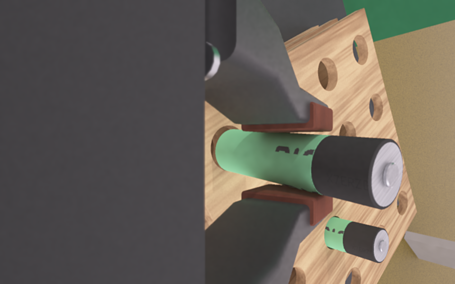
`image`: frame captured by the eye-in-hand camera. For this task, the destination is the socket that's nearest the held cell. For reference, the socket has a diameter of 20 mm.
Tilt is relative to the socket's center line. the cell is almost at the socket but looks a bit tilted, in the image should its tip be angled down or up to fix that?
its tip should be angled down.

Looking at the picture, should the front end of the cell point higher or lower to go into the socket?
lower

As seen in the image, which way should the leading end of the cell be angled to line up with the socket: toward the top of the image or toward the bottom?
bottom

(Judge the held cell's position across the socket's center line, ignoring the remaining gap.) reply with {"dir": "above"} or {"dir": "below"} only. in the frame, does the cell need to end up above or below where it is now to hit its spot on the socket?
{"dir": "above"}
